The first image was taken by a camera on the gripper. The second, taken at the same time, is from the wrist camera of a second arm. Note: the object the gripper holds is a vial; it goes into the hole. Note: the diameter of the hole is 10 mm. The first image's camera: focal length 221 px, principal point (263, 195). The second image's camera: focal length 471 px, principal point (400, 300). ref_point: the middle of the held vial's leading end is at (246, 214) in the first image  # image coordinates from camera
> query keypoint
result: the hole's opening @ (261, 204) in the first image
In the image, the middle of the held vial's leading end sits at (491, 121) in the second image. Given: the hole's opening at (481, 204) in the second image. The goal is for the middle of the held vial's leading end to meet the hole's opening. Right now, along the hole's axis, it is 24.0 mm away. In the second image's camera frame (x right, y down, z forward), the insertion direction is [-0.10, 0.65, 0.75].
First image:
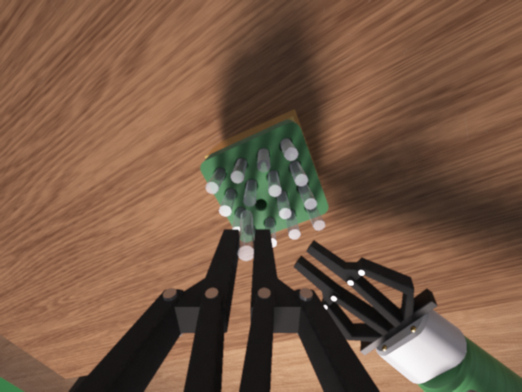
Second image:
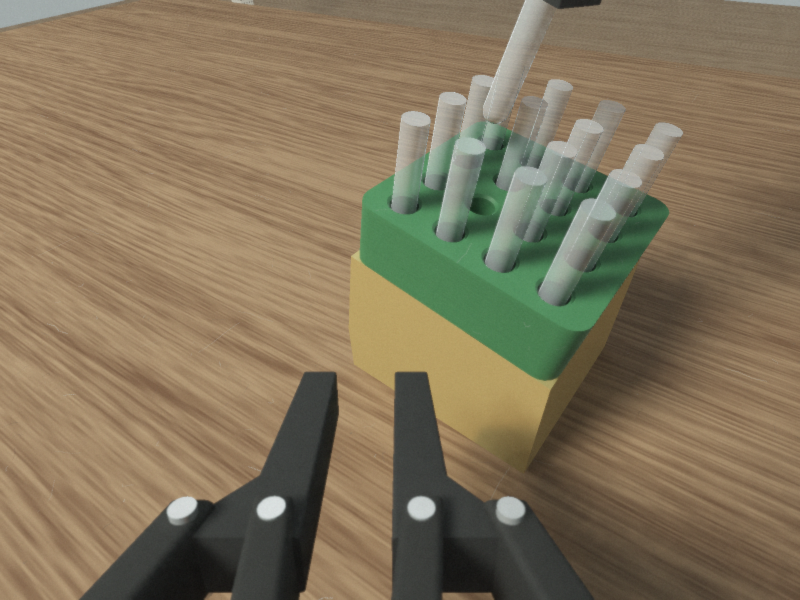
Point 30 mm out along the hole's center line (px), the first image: (260, 223)
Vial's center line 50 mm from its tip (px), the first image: (246, 248)
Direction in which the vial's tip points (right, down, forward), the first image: [-0.07, -0.28, 0.96]
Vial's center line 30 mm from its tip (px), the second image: (533, 21)
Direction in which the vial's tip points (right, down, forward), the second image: [-0.24, 0.63, 0.74]
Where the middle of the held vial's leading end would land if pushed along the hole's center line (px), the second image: (474, 184)
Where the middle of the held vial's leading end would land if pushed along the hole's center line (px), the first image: (248, 200)
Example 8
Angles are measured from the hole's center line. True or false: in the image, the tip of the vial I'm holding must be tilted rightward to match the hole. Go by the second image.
True
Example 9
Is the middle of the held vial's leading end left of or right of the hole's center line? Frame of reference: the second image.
Left
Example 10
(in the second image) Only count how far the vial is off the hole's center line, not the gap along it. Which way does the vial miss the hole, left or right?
left
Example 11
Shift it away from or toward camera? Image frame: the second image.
Toward
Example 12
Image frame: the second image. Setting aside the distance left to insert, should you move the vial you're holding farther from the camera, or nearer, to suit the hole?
Nearer
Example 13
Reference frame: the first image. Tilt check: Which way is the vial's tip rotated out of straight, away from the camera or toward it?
The tip is rotated 7.6° away from the camera.
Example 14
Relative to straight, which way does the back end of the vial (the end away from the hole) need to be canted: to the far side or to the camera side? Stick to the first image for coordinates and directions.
Far side
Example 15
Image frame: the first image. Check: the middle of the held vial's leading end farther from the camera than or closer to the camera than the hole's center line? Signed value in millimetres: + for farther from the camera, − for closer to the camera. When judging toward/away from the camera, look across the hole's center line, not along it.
-3.1
